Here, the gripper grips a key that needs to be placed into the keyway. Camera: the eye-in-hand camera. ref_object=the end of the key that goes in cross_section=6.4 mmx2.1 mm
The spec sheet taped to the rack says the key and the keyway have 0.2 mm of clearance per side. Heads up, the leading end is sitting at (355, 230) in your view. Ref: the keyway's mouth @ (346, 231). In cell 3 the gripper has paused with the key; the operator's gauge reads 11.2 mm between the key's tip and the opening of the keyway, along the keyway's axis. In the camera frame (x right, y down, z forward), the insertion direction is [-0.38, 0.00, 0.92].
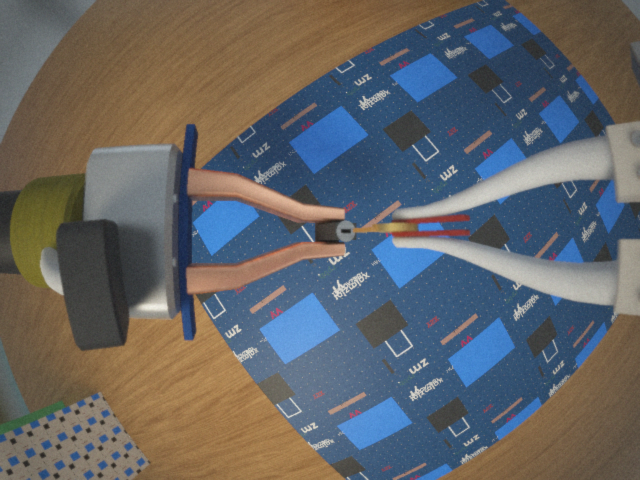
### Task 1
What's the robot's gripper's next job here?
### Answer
It's lined up and straight, so guide it straight in.
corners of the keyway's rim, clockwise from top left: (340, 229), (351, 229), (351, 233), (340, 233)
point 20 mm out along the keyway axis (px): (364, 230)
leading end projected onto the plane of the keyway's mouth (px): (346, 231)
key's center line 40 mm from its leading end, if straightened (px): (403, 227)
